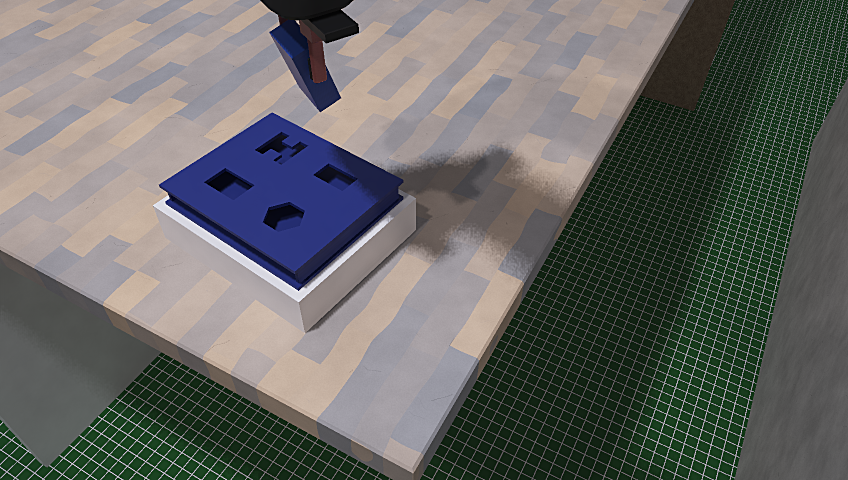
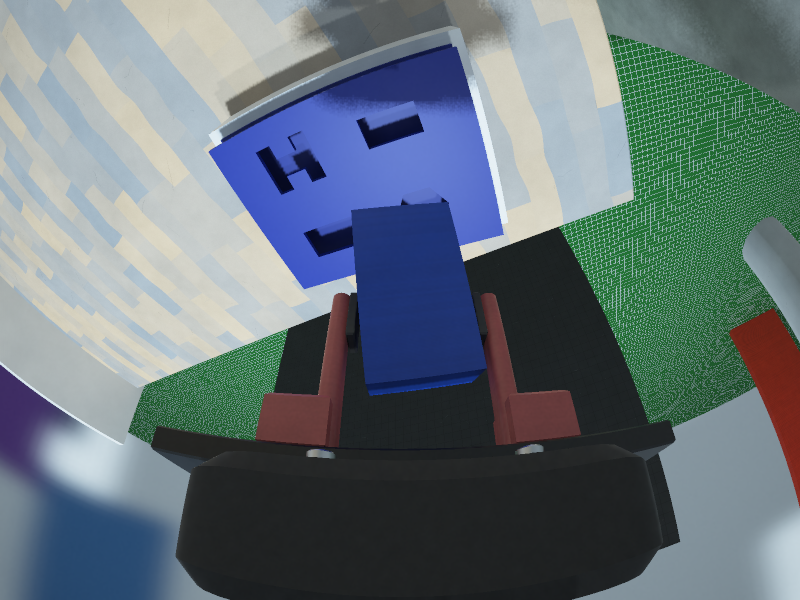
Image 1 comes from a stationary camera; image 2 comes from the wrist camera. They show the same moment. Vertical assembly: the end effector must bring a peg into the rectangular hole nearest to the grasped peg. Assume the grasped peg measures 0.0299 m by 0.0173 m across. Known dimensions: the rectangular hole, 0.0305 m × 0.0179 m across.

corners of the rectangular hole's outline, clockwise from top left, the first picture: (313, 174), (328, 163), (357, 178), (342, 191)
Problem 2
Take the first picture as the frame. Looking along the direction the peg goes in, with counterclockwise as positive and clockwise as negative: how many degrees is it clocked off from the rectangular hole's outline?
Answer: -20°
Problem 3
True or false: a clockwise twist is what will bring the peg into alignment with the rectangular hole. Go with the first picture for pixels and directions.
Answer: False
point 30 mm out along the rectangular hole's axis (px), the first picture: (332, 146)
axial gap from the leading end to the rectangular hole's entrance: 82 mm
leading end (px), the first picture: (319, 92)
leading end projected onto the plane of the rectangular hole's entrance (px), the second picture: (398, 136)
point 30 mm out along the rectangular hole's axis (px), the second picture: (389, 146)
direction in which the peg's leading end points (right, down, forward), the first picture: [0.19, 0.45, 0.87]
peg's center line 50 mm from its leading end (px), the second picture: (423, 375)
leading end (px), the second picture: (399, 222)
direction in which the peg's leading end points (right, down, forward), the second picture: [-0.13, -0.90, 0.41]
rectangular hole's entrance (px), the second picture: (390, 125)
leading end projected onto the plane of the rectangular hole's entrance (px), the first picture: (330, 182)
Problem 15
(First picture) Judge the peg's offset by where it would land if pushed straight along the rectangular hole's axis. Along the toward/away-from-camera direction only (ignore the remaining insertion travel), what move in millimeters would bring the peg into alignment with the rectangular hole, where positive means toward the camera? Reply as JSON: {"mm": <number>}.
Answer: {"mm": -6}
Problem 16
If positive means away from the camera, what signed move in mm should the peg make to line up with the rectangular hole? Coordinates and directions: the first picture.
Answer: +6 mm
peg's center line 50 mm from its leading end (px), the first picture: (293, 40)
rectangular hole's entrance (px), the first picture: (335, 176)
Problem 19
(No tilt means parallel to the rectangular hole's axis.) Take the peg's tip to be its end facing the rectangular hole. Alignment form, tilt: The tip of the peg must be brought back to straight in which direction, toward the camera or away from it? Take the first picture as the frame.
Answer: The tip must be brought back 14° toward the camera.
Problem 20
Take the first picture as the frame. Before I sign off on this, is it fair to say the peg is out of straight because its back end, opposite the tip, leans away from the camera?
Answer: No
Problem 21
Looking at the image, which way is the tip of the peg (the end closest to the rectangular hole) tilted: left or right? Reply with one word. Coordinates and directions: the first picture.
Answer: right
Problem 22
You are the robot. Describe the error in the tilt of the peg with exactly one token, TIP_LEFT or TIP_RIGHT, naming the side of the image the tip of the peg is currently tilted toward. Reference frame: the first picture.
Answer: TIP_RIGHT
